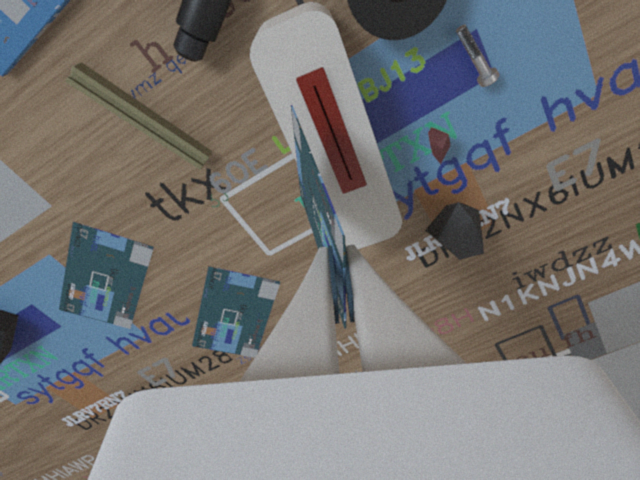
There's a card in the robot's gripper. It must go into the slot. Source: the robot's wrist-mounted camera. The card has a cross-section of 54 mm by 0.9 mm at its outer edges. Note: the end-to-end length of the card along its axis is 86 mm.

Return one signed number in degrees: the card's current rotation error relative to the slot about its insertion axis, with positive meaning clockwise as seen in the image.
17

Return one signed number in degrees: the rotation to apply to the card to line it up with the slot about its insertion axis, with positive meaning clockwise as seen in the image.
-17

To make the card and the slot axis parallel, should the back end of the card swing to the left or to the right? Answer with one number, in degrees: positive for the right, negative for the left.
-11

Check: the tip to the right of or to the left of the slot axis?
Left

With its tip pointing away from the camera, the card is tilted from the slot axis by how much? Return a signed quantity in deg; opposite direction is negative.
-13

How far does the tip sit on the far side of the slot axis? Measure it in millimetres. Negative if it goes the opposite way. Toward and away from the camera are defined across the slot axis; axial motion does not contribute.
3

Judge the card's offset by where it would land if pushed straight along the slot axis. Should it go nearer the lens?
Yes

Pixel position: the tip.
(296, 154)

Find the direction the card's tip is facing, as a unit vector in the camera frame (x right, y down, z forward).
[-0.23, -0.69, 0.68]

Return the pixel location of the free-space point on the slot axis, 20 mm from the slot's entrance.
(336, 150)

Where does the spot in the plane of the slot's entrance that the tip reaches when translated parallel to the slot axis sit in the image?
(296, 143)

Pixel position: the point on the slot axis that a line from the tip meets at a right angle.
(335, 146)

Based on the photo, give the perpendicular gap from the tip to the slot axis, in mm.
20 mm

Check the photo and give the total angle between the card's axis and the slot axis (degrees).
17 degrees
